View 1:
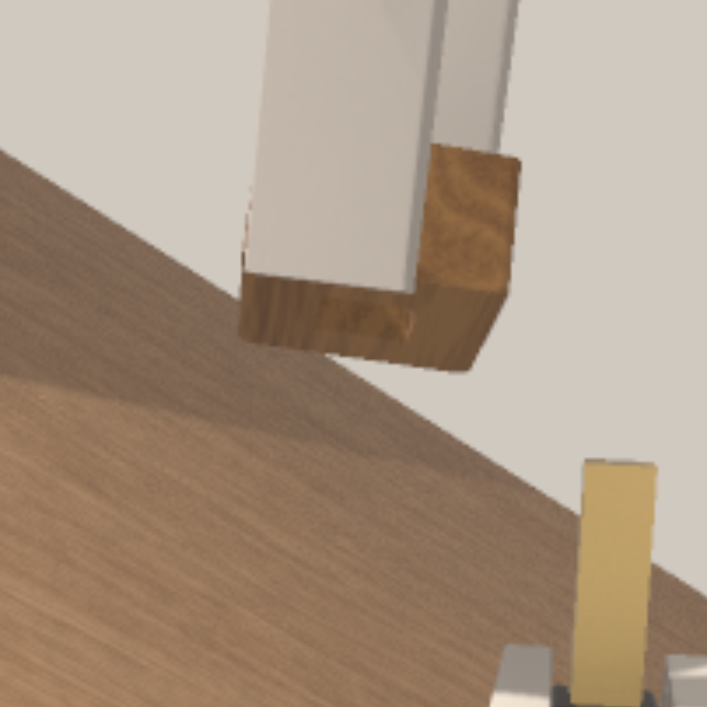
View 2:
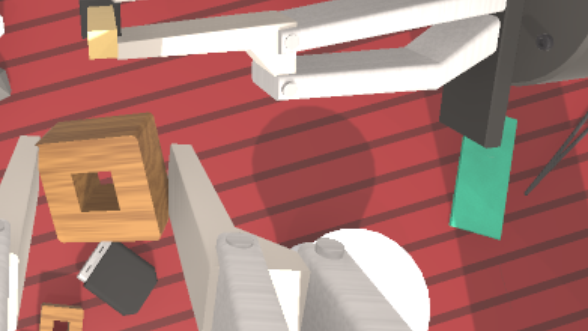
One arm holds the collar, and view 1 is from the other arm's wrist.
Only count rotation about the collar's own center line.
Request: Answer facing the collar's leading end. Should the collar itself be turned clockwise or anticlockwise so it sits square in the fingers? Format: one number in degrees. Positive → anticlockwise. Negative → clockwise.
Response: +17.9
